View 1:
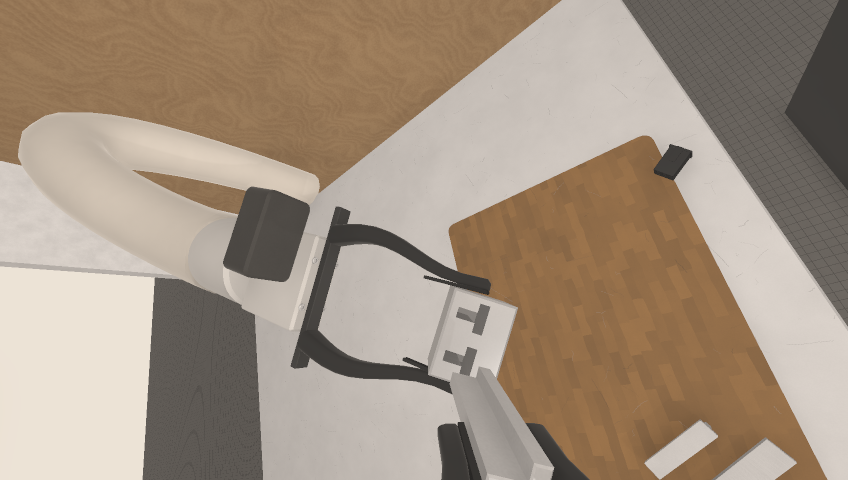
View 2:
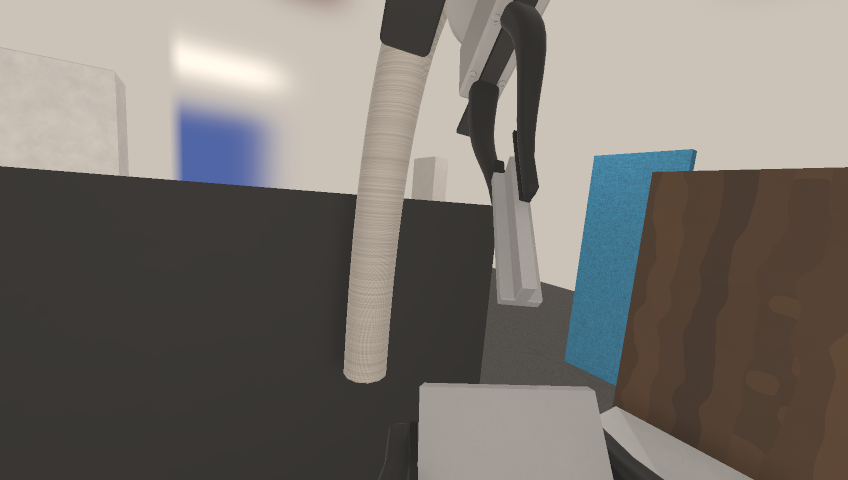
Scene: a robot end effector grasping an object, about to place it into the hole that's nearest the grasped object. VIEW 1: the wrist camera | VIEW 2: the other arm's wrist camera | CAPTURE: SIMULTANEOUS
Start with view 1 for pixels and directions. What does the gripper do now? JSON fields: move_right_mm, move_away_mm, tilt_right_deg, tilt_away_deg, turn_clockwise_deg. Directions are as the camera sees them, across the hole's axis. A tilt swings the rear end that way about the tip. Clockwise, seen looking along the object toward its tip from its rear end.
{"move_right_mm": -0.8, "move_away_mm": -1.3, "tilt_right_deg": -1, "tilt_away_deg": -5, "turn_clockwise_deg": 3}
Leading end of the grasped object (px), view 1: (468, 381)
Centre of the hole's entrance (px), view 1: (458, 359)
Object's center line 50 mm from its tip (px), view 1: (500, 456)
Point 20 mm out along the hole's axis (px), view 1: (462, 371)
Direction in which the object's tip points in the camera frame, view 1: [-0.03, -0.01, 1.00]
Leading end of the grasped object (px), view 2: (523, 297)
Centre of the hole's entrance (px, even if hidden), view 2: (535, 390)
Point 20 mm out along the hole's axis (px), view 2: (526, 325)
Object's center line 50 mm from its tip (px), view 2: (513, 191)
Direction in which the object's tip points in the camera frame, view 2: [-0.08, 0.83, -0.54]
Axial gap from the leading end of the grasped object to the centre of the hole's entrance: 30 mm
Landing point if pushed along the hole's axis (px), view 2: (535, 391)
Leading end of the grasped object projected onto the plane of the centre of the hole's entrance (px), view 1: (460, 361)
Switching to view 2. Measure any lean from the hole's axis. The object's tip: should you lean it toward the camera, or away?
away
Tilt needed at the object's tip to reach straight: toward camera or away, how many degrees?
Away, 5°
